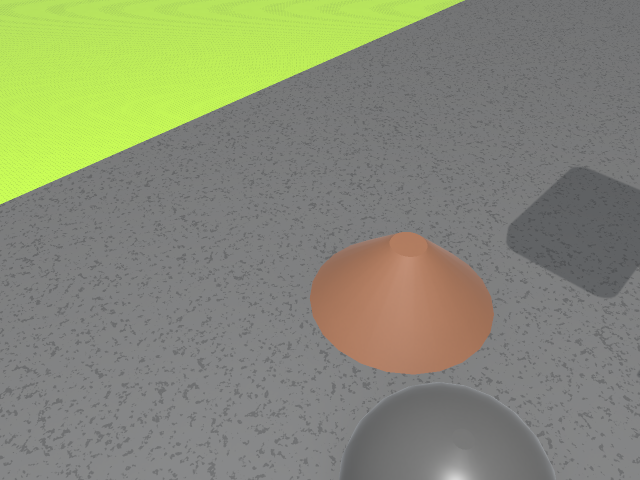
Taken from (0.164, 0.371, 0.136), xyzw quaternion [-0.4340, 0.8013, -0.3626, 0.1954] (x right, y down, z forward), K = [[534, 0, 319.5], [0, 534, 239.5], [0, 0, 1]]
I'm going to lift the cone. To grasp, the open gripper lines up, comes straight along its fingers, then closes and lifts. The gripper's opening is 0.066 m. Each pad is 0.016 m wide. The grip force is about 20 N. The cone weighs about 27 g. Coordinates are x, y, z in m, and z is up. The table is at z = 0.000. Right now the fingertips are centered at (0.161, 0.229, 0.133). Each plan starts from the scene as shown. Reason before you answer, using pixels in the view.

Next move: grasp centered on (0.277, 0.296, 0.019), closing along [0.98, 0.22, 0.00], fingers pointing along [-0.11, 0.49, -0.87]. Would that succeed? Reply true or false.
Open fingertips: (257, 193) and (400, 284)
Their height above the table: 0.019 m
Way in: a finger hits the cone at (426, 252).
Answer: false

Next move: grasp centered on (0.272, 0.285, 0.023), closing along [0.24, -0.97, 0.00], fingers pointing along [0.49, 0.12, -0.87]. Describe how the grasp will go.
Open fingertips: (285, 272) and (414, 179)
Their height above the table: 0.023 m
Way in: clear.
Between the pads: nothing. They close 0.002 m to the side of it.
Answer: The fingers miss it, and close on air.
